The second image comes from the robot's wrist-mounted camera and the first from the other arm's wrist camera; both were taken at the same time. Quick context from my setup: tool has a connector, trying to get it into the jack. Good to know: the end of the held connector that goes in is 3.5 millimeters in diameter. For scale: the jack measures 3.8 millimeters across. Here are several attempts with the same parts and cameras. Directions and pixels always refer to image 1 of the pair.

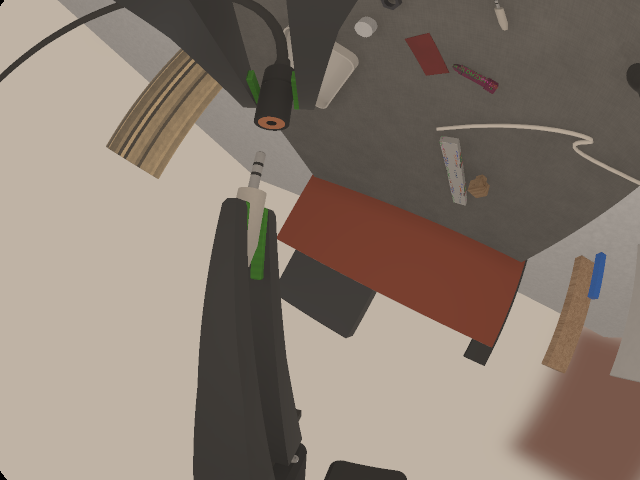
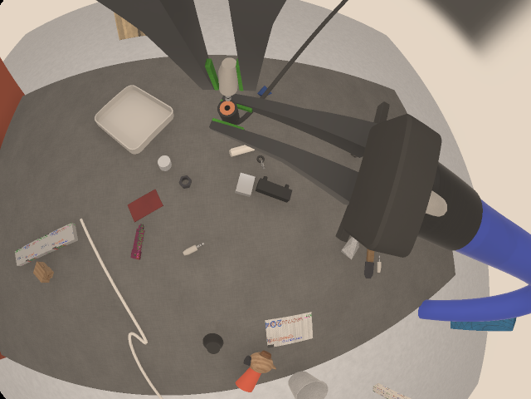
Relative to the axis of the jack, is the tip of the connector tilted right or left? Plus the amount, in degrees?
right, 5 degrees

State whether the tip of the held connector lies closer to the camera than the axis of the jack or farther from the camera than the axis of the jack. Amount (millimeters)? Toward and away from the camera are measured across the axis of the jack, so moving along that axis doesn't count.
closer, 1.0 mm

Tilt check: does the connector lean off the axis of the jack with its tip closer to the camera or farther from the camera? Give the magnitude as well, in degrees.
farther, 5 degrees

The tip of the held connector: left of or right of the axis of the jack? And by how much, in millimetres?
left, 1.9 mm
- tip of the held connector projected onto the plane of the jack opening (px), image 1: [266, 121]
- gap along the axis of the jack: 12.2 mm

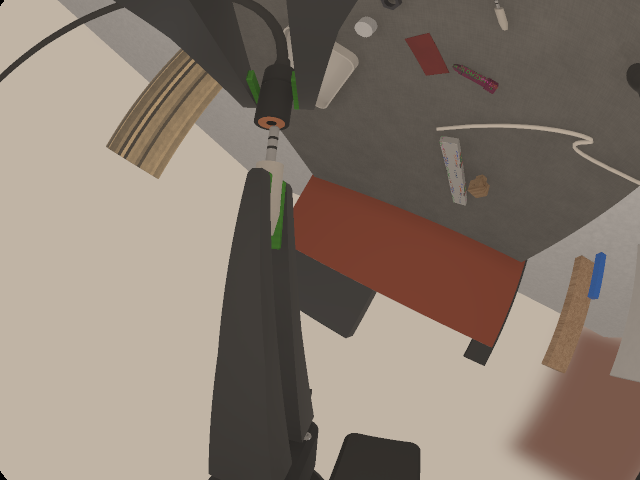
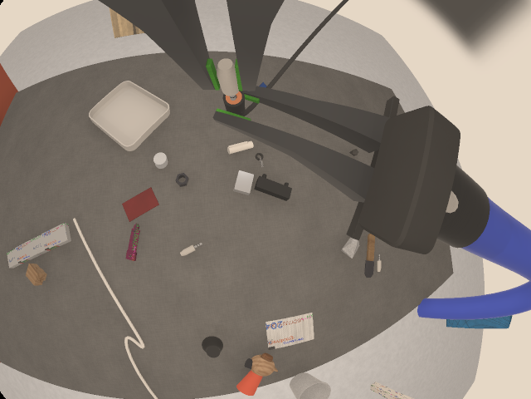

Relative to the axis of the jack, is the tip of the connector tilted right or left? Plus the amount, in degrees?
left, 1 degree

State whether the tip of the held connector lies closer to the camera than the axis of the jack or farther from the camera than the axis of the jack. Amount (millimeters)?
closer, 0.8 mm

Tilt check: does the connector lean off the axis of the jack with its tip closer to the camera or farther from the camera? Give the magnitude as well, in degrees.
closer, 1 degree

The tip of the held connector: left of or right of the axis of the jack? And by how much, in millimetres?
right, 1.4 mm
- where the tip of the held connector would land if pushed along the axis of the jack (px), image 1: [275, 122]
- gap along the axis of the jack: 1.8 mm
